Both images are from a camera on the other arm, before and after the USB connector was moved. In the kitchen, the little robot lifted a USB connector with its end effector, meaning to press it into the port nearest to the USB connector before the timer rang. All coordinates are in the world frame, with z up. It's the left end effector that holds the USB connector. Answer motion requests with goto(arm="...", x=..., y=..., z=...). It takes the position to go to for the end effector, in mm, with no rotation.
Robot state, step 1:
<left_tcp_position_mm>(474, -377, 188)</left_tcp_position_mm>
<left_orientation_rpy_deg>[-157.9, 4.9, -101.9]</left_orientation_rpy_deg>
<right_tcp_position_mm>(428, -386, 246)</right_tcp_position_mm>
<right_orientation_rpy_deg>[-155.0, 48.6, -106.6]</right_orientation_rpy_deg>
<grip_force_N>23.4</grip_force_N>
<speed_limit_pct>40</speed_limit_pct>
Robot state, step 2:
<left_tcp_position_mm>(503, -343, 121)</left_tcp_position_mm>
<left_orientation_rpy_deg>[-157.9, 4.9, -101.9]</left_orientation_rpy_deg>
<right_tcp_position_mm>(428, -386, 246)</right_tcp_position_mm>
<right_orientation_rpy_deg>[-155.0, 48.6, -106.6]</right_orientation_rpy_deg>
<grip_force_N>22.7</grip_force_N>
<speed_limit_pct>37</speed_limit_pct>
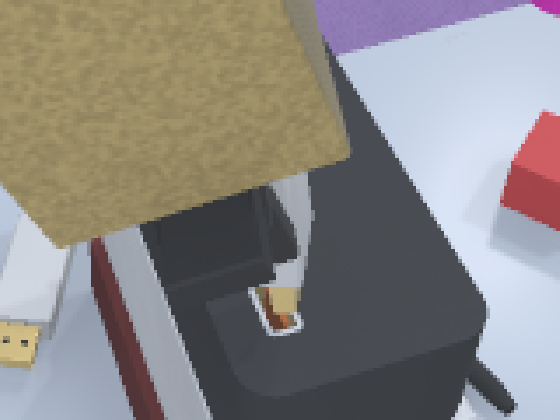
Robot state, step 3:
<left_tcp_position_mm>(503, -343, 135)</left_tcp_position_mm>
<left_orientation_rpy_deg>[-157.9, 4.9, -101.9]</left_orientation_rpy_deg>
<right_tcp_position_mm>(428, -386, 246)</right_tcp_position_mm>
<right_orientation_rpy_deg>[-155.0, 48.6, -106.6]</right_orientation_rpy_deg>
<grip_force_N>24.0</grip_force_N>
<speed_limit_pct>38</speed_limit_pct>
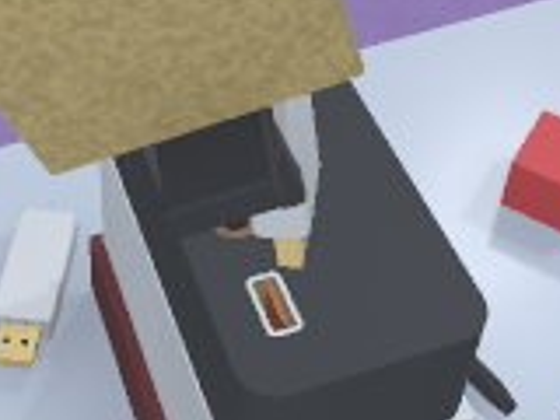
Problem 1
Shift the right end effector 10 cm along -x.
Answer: goto(arm="right", x=328, y=-386, z=246)

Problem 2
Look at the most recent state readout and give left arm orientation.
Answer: [-157.9, 4.9, -101.9]
